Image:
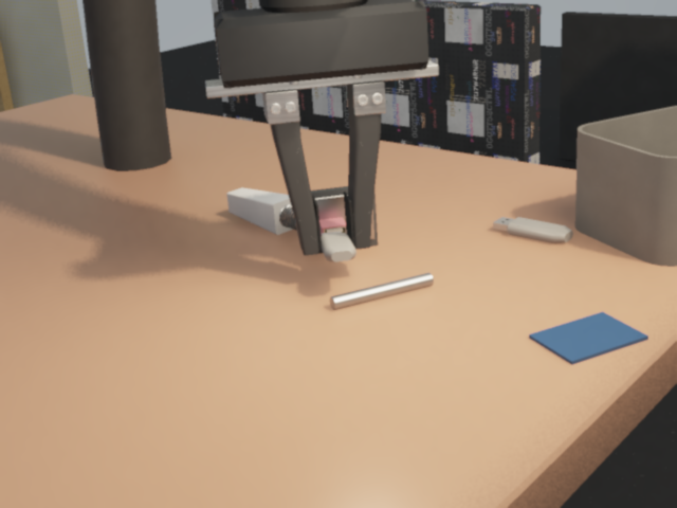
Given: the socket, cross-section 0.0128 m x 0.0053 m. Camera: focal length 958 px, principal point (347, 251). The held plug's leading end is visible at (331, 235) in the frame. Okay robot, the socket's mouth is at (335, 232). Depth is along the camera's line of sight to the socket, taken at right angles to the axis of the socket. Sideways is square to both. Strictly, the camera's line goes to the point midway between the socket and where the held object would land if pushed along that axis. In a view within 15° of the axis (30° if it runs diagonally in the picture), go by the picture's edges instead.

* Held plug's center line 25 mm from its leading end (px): (336, 245)
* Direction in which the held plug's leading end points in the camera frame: [-0.13, -0.24, 0.96]
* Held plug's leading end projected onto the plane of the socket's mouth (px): (329, 230)
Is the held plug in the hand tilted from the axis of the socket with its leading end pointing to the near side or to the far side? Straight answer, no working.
Far side
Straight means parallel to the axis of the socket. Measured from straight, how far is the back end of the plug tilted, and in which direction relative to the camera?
8°, toward the camera
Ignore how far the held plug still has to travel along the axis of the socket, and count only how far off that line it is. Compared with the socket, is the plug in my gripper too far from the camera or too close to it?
It's too close to the camera.
